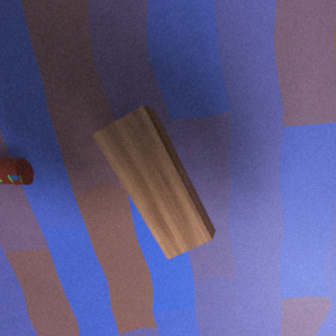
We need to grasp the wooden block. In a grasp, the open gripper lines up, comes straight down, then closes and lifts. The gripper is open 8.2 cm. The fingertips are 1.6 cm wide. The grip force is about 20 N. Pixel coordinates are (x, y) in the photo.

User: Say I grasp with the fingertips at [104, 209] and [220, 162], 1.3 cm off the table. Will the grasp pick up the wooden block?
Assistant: Yes
